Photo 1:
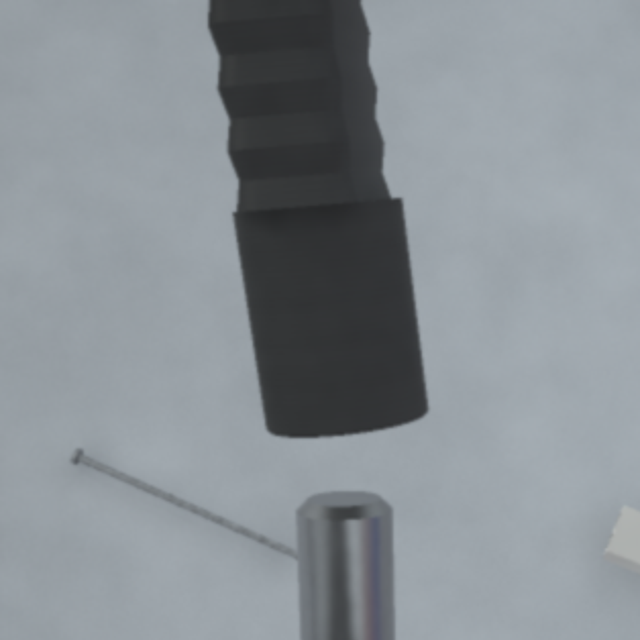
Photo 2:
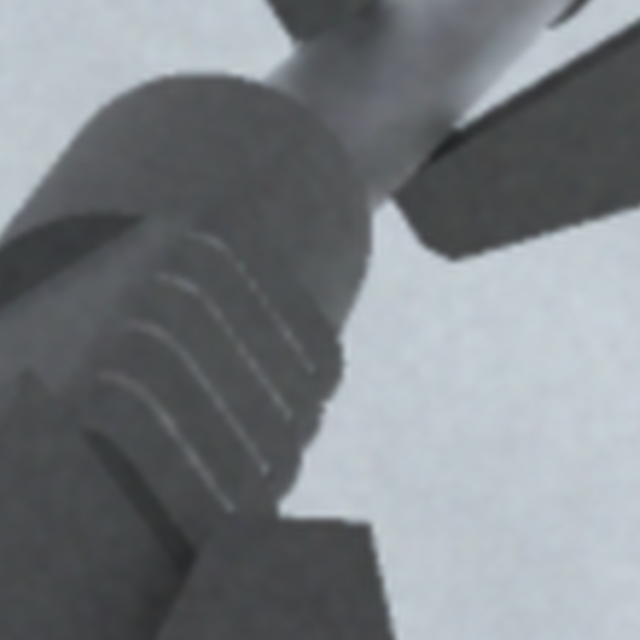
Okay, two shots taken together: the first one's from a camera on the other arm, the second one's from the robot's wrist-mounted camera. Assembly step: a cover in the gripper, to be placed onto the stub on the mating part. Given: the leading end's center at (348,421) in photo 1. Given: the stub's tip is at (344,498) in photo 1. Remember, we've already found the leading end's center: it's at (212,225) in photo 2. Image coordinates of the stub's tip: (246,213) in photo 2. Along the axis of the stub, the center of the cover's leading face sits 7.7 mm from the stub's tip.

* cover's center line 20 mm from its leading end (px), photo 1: (318,203)
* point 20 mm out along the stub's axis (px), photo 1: (338,287)
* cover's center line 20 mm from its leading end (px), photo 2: (115,387)
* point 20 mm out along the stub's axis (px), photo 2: (118,334)
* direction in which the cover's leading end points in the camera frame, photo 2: [0.04, -0.24, 0.97]
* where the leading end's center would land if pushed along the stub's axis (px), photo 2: (257,183)
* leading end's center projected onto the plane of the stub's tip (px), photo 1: (350,501)
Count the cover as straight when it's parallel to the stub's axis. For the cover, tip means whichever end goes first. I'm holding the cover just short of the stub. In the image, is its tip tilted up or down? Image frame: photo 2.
Up
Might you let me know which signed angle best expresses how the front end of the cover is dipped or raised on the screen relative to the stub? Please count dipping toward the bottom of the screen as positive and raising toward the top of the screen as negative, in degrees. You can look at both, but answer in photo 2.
-4°
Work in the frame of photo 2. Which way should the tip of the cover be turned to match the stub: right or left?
Right
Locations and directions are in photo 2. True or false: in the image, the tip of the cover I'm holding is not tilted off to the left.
False
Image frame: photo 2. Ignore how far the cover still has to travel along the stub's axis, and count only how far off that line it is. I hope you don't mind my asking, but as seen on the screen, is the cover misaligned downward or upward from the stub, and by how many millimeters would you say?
Upward, 1.5 mm
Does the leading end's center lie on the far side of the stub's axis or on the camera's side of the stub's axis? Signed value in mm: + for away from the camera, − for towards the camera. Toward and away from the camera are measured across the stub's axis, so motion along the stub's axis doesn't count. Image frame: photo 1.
-1.5
